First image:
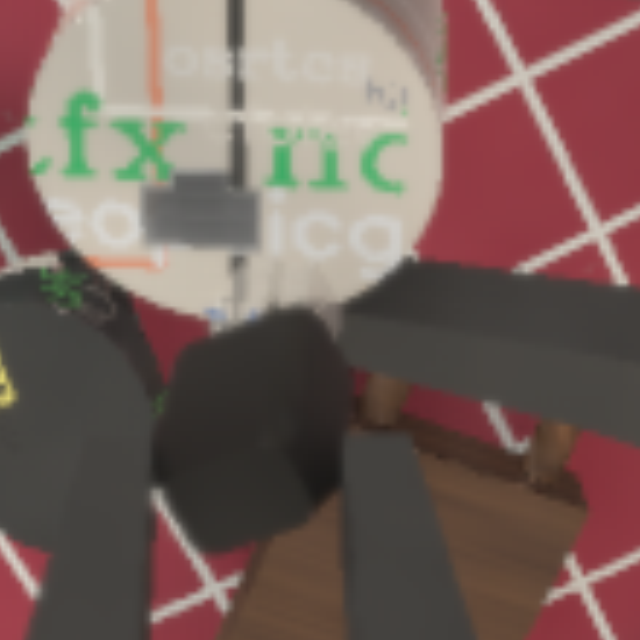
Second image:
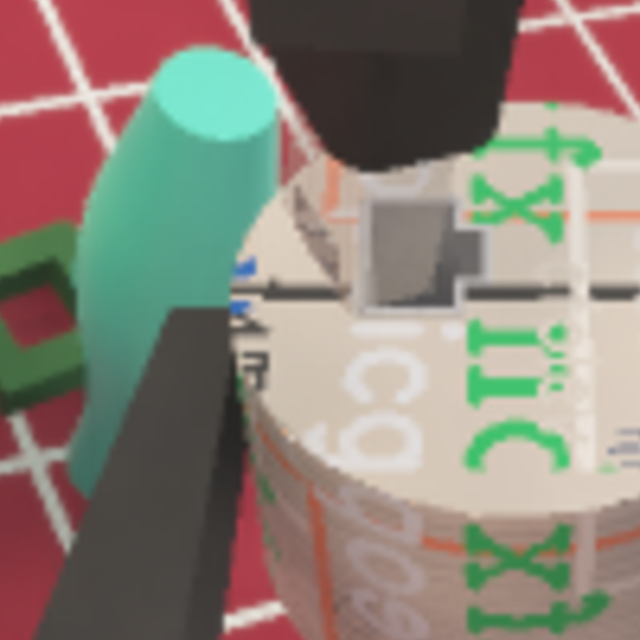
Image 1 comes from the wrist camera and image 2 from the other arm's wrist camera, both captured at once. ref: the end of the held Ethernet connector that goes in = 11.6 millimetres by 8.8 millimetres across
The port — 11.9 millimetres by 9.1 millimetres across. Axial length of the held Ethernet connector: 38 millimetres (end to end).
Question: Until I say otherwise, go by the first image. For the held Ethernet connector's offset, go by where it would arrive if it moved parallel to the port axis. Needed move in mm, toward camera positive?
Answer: 1.9 mm
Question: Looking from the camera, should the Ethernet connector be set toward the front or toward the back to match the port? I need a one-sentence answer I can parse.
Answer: It should be set toward the front.
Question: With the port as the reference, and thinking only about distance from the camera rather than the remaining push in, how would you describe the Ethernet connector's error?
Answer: Further from the camera than the target
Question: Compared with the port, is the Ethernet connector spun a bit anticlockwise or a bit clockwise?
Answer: anticlockwise
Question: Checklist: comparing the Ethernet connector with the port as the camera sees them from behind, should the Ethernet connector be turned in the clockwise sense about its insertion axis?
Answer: Yes
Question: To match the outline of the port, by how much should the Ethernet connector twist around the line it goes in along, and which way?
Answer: Clockwise, 27.4°.
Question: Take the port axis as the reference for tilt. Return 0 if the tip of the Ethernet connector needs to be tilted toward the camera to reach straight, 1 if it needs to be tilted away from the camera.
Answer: 0
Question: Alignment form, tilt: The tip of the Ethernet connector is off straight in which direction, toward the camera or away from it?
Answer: The tip is off straight by 8.6° away from the camera.
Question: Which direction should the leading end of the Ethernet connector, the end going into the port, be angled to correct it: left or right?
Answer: left
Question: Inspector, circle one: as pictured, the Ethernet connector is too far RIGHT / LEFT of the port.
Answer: Right
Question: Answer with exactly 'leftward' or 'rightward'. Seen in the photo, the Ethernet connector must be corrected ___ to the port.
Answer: leftward
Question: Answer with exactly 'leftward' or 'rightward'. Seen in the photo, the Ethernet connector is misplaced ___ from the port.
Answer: rightward
